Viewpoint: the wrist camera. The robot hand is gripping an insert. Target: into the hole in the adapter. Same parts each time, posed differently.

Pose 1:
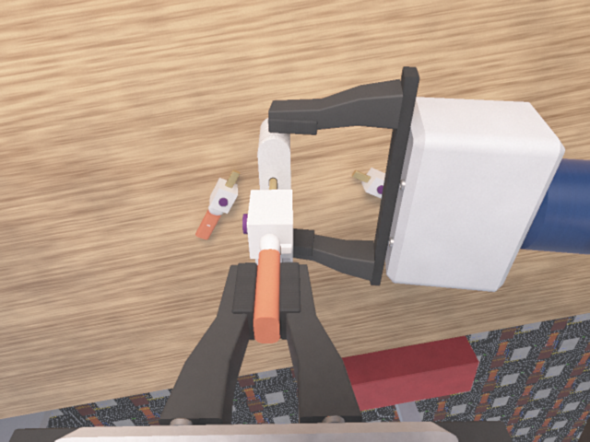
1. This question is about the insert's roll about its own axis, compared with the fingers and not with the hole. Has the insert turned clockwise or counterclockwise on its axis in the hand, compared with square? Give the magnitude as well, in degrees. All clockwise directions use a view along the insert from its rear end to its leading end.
0°

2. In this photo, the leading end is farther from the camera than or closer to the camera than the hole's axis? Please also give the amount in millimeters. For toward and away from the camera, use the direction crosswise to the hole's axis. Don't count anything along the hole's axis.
0.0 mm

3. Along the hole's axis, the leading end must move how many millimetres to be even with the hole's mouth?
0.1 mm

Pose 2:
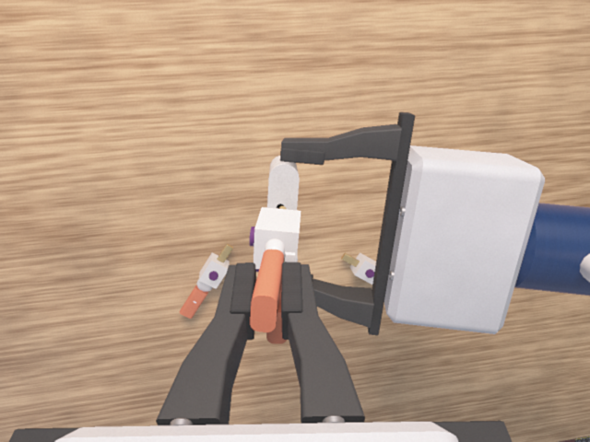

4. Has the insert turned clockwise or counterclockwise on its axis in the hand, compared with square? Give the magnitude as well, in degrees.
5° clockwise

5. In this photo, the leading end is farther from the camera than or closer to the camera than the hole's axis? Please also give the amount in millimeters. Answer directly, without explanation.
0.1 mm farther

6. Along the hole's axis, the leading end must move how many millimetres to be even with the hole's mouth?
2.4 mm

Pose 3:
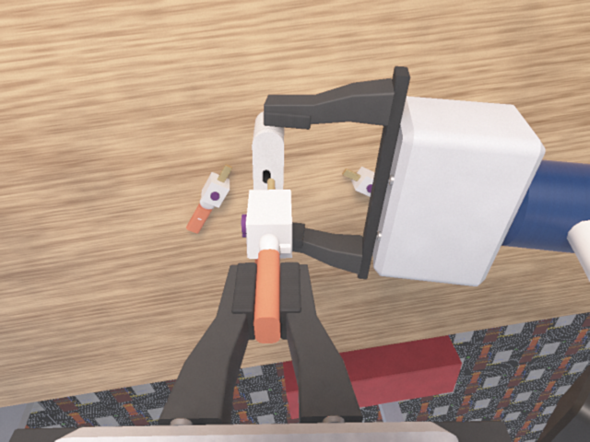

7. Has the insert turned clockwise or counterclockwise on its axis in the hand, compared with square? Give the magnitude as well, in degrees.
0°

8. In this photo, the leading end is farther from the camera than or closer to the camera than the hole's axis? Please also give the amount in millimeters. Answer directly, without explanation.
0.3 mm closer

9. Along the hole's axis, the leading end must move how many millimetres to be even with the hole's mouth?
7.1 mm

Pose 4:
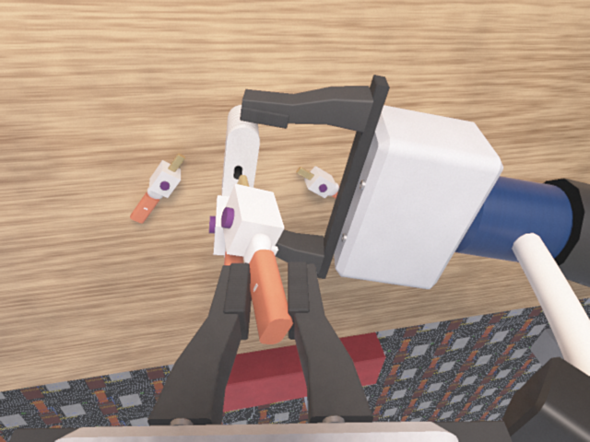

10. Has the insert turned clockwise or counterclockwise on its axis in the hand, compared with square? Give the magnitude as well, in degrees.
25° clockwise

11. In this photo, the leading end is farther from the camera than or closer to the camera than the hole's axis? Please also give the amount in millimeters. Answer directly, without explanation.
0.3 mm farther

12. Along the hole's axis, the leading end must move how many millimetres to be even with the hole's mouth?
6.7 mm

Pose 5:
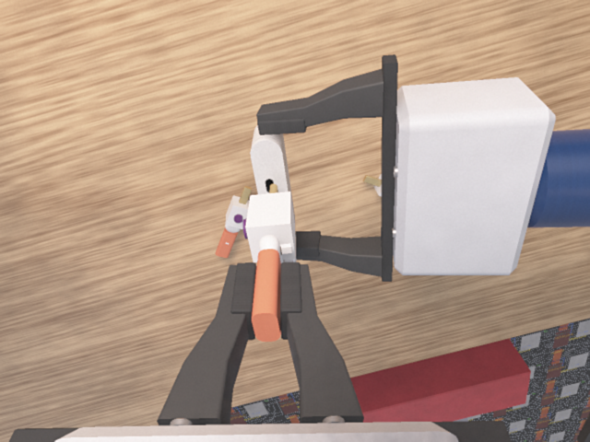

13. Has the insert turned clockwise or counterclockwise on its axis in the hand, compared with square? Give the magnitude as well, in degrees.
6° counterclockwise

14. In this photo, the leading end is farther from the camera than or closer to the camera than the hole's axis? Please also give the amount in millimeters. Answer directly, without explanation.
0.4 mm farther

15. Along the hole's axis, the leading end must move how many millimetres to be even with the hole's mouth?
2.9 mm

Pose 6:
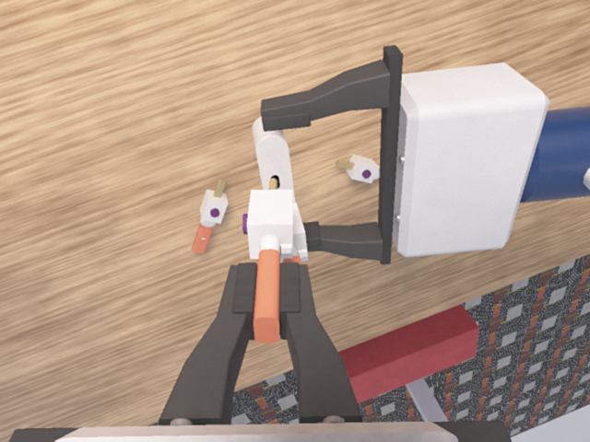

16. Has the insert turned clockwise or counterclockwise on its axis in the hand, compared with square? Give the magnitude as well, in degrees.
0°

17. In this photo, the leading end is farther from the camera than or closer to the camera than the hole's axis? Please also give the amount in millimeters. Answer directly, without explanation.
0.4 mm closer

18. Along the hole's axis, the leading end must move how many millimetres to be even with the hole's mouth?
2.4 mm

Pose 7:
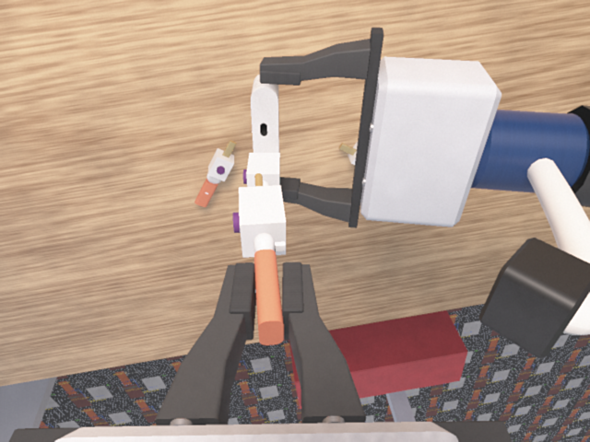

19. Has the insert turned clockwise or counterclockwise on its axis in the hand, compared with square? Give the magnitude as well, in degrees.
1° clockwise

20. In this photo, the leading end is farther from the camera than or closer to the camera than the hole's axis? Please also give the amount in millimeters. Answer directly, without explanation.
1.3 mm farther

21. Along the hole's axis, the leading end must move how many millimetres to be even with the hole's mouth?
49.2 mm

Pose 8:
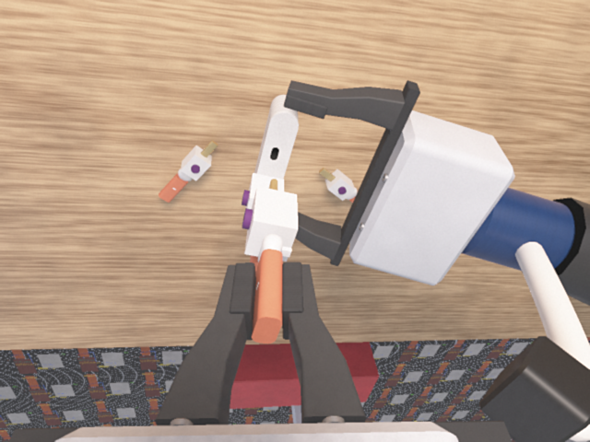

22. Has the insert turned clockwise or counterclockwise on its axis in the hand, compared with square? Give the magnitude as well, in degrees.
15° clockwise

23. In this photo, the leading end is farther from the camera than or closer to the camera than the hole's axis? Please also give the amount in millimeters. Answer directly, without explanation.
0.0 mm

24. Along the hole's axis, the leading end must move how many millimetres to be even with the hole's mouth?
29.5 mm
